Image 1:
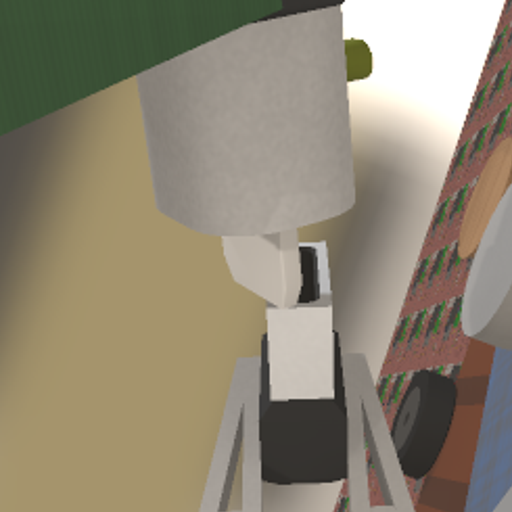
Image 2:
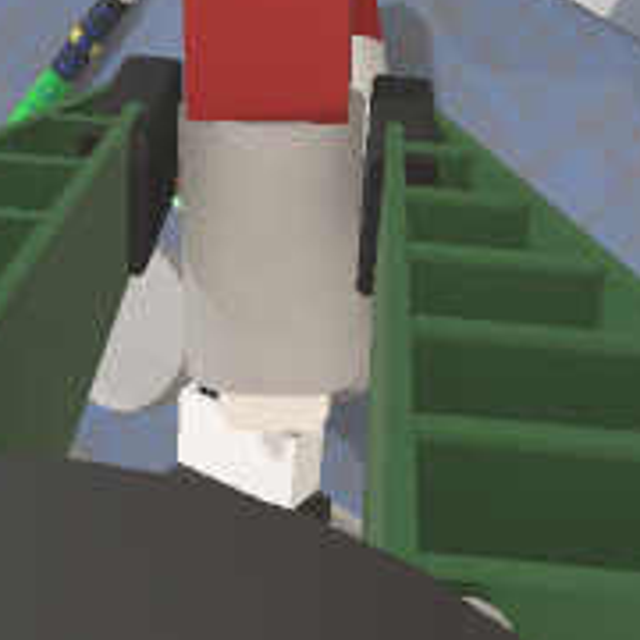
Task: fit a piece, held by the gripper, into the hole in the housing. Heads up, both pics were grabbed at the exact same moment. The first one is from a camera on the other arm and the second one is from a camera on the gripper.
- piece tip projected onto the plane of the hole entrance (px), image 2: [274, 430]
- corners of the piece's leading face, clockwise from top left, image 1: [233, 280], [247, 276], [297, 304], [282, 309]
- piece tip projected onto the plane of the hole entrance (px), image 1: [264, 296]
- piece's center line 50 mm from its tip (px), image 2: [271, 75]
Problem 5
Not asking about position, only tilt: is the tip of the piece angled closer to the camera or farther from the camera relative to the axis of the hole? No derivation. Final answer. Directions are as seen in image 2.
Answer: farther
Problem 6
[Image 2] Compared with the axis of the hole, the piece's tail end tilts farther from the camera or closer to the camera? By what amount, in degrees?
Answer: closer, 2°
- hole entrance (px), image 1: [298, 272]
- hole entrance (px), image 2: [251, 402]
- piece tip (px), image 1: [264, 292]
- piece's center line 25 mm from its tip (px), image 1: [239, 70]
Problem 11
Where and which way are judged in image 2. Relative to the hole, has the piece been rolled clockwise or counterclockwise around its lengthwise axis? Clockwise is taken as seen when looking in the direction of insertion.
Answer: counterclockwise
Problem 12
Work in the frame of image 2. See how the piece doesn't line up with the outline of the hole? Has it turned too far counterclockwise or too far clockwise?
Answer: counterclockwise
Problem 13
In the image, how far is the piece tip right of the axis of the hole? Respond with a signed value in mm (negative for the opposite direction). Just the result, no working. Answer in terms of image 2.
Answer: +3.3
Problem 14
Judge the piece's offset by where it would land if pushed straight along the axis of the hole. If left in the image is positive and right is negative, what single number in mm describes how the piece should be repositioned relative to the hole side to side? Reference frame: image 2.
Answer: +3.3 mm
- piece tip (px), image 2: [274, 427]
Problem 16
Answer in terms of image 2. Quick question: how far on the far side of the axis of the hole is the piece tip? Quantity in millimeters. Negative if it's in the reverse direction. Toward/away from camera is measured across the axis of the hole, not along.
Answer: -6.9
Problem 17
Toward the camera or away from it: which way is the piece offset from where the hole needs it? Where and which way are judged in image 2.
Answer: Toward
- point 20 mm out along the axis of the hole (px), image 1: [292, 107]
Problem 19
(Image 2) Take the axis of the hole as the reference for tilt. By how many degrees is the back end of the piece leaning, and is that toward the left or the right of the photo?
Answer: 4°, toward the left.
